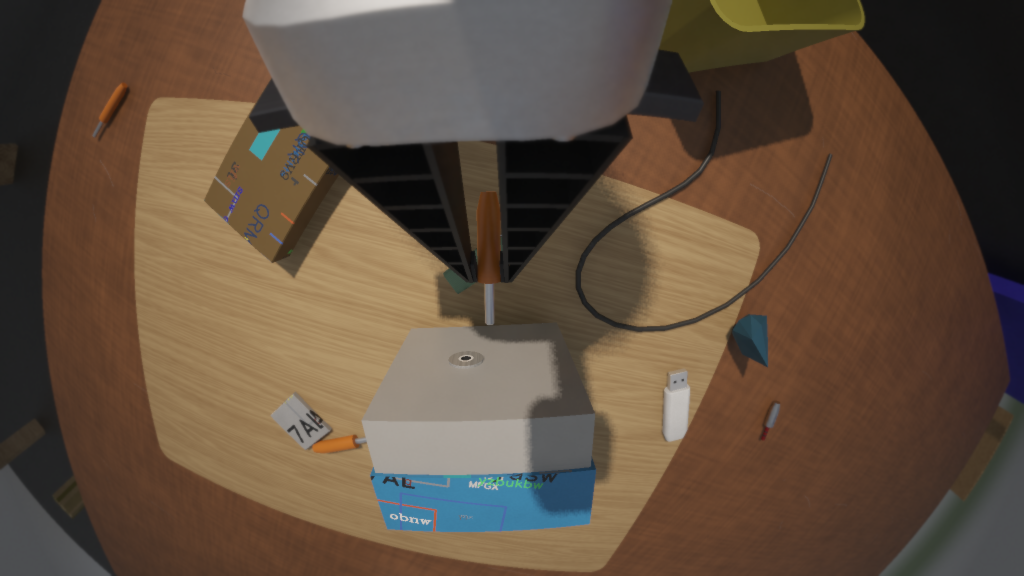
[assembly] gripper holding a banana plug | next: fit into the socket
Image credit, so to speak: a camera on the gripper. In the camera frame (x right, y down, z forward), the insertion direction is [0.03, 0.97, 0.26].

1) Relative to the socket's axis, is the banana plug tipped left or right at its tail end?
right
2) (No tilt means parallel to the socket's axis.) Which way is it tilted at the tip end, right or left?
left
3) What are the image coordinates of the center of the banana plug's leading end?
(489, 324)
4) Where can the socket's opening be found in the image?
(465, 358)
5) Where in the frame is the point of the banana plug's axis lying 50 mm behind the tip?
(488, 198)
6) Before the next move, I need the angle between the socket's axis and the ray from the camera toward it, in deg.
65.1 deg
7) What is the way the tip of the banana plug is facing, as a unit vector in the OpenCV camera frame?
[0.00, 0.97, 0.26]
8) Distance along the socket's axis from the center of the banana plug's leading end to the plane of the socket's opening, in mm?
15.0 mm
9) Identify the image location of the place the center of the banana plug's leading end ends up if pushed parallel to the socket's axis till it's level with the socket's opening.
(491, 357)
